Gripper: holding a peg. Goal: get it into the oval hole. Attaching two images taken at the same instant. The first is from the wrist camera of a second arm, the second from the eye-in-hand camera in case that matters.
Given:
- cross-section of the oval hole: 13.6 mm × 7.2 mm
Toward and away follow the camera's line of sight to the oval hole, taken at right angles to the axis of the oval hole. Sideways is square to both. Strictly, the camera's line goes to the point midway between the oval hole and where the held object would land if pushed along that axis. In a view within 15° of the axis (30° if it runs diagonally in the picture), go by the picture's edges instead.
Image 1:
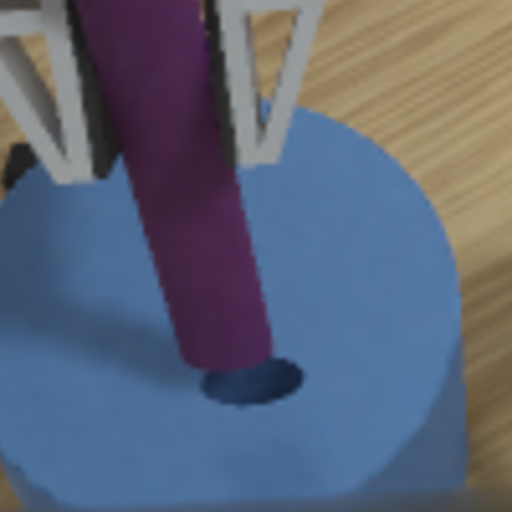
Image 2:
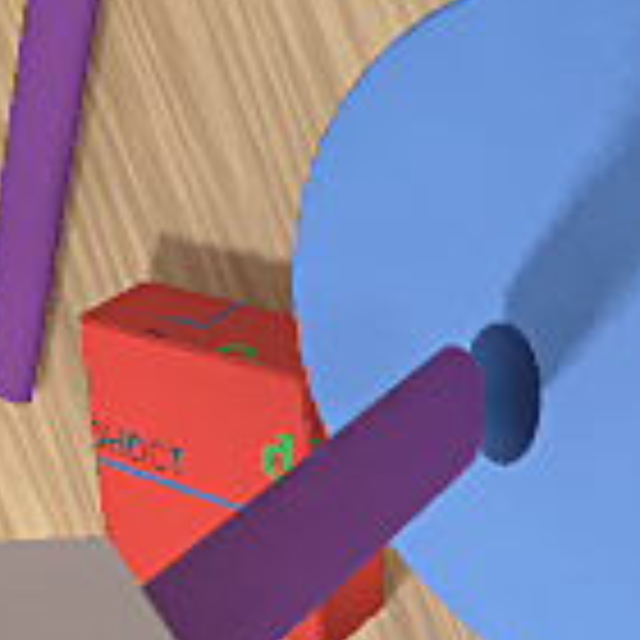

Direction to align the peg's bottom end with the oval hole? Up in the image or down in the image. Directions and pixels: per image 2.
down
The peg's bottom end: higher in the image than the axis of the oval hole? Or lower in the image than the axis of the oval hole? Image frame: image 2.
higher
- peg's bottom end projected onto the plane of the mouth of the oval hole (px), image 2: [503, 371]
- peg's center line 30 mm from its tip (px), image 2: [238, 594]
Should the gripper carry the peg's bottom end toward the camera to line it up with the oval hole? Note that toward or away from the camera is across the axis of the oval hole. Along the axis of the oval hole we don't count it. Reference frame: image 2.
no
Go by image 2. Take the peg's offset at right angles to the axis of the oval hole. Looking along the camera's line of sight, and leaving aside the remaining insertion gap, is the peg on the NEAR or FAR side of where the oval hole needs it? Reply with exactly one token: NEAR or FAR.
NEAR
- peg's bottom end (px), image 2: [453, 410]
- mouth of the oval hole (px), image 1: [252, 380]
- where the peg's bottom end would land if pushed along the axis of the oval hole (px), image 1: [236, 382]
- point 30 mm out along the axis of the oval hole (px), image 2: [293, 560]
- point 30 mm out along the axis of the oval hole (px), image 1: [222, 259]
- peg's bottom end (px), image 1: [228, 352]
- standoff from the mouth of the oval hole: 8 mm
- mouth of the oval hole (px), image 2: [501, 394]
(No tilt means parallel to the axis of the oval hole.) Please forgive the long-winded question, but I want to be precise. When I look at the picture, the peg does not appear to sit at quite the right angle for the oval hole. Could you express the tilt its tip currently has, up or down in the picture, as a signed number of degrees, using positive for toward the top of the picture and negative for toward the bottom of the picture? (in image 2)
+1.6°
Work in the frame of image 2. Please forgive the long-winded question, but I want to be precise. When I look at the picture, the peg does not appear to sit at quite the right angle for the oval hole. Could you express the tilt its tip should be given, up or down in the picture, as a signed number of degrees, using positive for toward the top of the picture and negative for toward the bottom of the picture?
-1.6°
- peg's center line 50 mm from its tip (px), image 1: [164, 105]
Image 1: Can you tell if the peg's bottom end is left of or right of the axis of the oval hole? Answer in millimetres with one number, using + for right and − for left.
-2
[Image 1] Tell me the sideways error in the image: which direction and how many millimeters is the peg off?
Left, 2 mm
